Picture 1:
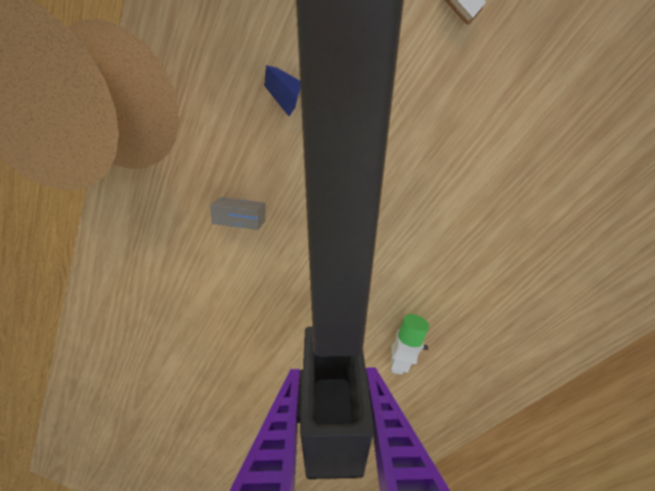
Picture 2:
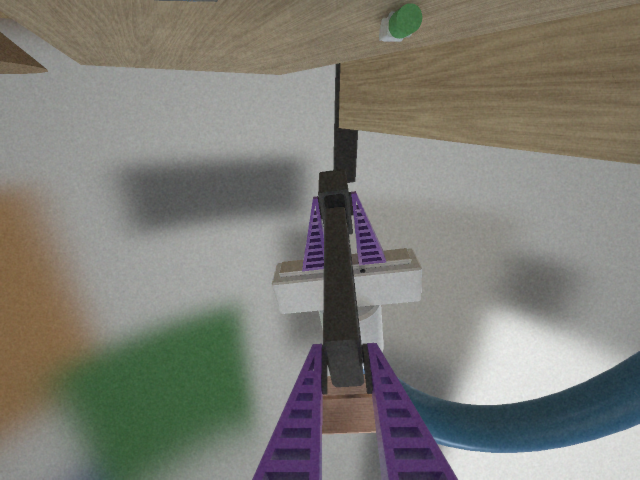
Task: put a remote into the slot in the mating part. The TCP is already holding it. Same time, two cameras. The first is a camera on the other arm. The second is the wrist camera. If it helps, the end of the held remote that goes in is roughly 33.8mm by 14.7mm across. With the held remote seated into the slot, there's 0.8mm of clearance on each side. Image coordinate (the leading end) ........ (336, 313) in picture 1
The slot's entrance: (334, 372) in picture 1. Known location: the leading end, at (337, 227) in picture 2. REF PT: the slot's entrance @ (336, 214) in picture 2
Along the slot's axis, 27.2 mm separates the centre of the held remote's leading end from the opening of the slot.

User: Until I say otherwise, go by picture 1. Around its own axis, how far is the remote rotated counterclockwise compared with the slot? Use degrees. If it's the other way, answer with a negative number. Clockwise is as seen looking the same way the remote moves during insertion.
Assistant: 0
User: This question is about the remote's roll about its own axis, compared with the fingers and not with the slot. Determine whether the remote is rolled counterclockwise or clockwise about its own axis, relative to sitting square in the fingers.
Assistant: Counterclockwise
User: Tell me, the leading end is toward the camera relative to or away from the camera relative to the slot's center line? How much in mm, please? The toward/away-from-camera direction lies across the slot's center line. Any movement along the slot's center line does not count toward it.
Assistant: Away, 5.4 mm
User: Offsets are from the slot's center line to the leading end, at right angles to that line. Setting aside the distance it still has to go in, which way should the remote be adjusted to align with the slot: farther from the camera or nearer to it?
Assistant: Nearer
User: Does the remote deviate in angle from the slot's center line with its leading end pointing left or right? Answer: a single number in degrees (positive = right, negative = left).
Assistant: 0
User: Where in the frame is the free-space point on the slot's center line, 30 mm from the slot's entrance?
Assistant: (335, 320)
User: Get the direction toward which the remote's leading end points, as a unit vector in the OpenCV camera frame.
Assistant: [0.00, 0.80, 0.60]
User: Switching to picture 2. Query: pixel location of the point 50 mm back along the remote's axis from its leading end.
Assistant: (339, 272)
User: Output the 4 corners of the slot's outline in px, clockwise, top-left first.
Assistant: (323, 196), (343, 194), (348, 231), (329, 233)
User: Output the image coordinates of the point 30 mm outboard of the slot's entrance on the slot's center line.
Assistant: (337, 235)
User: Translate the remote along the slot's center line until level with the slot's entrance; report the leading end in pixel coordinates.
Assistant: (335, 208)
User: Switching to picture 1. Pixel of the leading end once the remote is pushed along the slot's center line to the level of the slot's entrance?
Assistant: (334, 359)
